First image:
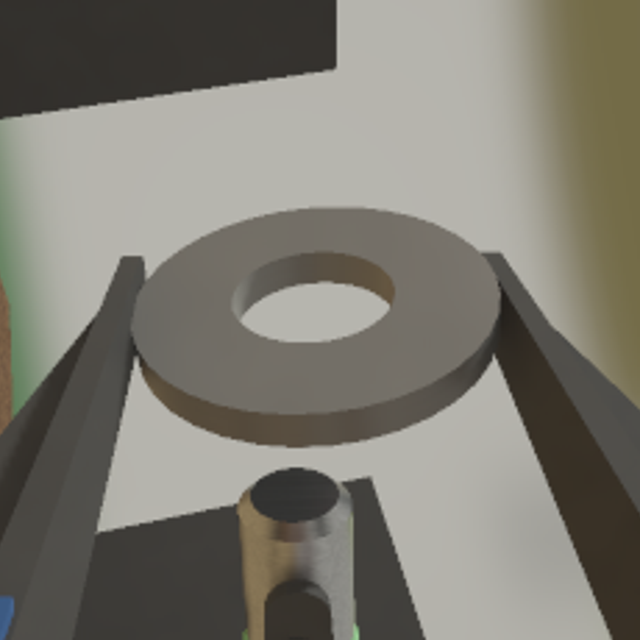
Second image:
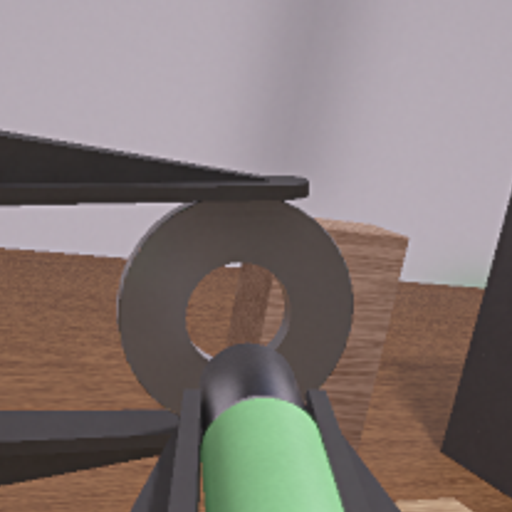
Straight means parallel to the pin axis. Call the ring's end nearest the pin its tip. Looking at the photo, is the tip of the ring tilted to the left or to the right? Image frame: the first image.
To the right.

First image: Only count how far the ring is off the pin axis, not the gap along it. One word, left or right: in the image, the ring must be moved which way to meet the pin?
left

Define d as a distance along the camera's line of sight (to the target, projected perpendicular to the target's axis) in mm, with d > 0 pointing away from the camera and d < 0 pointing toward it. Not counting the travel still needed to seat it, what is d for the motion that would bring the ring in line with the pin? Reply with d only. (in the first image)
-1.0

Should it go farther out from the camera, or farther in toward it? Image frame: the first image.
Farther in toward the camera, 1.0 mm.

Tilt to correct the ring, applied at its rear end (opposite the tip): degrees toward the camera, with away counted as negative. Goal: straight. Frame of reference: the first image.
-8°
